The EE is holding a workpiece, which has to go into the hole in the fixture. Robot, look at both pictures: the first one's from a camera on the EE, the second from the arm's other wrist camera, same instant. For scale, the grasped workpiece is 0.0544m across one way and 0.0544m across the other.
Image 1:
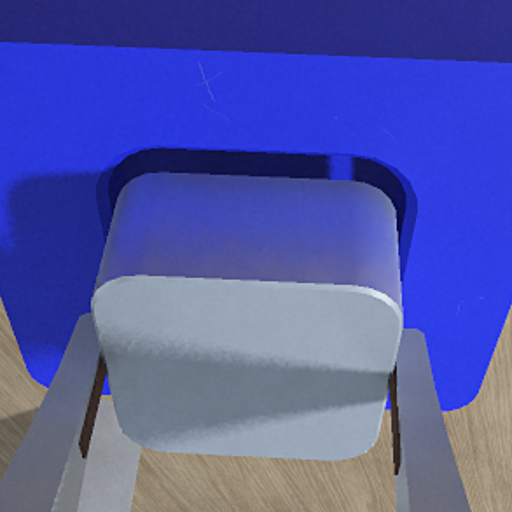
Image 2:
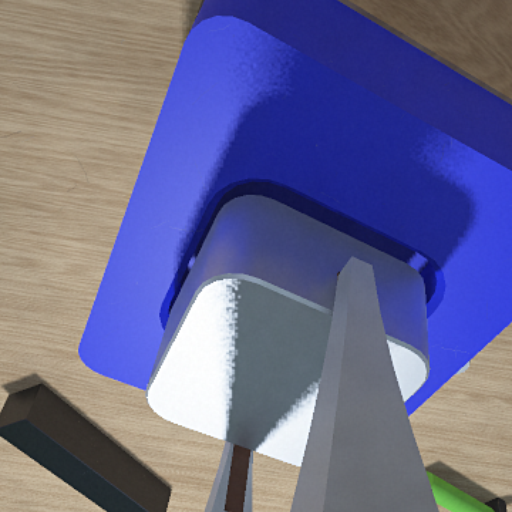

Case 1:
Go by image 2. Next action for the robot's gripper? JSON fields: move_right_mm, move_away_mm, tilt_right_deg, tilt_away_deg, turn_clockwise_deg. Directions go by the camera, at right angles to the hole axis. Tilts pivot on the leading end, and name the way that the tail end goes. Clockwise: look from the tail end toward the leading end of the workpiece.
{"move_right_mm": 1.1, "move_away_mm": 0.4, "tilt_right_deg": 0, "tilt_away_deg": 0, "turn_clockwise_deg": 0}
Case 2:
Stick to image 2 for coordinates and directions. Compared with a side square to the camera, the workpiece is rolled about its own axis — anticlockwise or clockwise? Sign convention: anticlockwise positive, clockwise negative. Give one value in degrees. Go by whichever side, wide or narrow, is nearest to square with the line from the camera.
-20
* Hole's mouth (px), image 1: (255, 272)
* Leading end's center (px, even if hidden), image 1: (256, 277)
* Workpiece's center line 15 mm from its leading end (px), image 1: (251, 330)
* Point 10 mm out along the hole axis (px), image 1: (252, 307)
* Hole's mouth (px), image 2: (295, 307)
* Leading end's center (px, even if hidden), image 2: (291, 306)
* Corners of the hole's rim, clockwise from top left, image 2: (234, 168), (456, 277), (338, 404), (156, 333)
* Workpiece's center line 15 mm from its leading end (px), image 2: (285, 348)
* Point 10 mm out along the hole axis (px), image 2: (292, 334)
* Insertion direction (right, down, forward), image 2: [0.08, -0.76, 0.65]
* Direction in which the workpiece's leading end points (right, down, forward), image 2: [0.08, -0.76, 0.65]
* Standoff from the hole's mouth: 0.2 mm
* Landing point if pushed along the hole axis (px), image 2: (291, 305)
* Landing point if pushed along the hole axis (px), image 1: (256, 276)
